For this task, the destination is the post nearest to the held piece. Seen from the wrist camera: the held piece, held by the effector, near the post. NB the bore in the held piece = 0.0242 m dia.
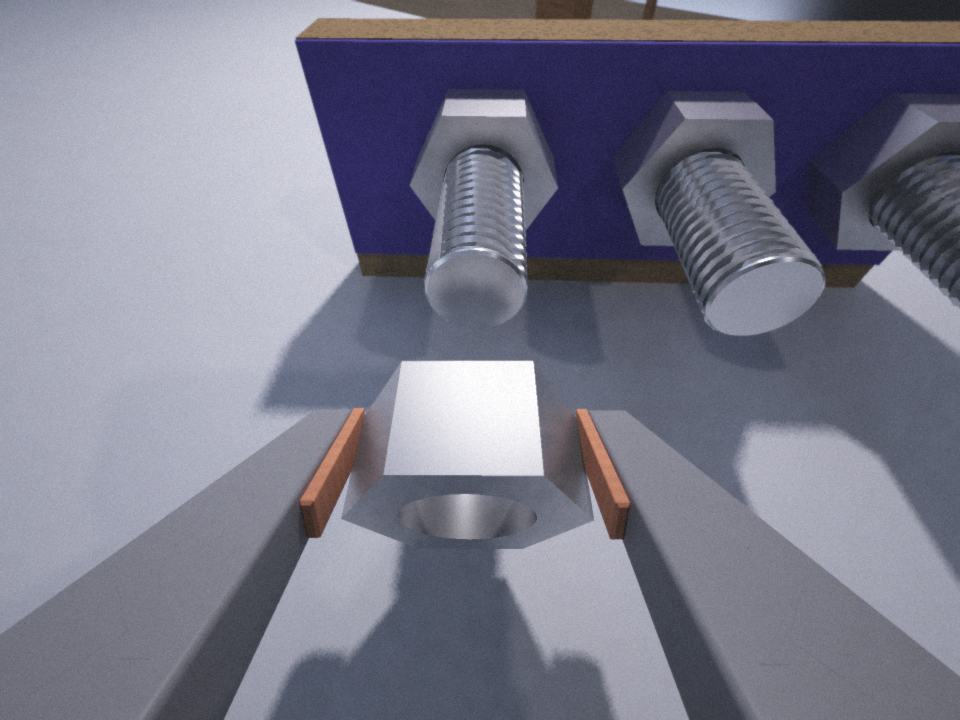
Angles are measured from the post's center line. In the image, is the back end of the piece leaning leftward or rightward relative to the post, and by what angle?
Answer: Rightward, 2°
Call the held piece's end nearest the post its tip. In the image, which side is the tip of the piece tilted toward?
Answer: Left
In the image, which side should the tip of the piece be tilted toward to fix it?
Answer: Right
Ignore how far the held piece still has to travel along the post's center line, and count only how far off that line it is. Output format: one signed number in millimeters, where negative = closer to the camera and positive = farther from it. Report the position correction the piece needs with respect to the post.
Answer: -11.1
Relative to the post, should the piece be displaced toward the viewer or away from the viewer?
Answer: Toward the viewer
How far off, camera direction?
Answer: 11.1 mm too far from the camera.
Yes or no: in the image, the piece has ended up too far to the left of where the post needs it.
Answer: No
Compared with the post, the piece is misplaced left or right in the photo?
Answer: Right
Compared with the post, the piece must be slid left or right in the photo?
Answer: Left
